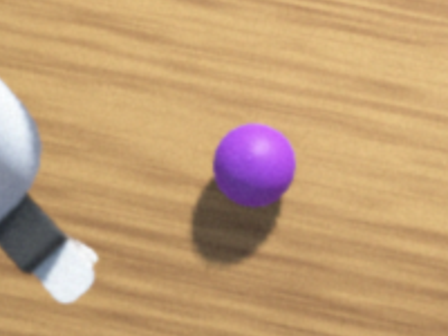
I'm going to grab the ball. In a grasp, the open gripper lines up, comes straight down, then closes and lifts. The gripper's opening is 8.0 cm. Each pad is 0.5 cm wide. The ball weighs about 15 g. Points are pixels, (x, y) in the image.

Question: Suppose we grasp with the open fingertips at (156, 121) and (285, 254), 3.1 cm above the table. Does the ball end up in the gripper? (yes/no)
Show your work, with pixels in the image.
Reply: Way in: clear.
Between the pads: nothing. They close 0.4 cm to the side of it.
Answer: no
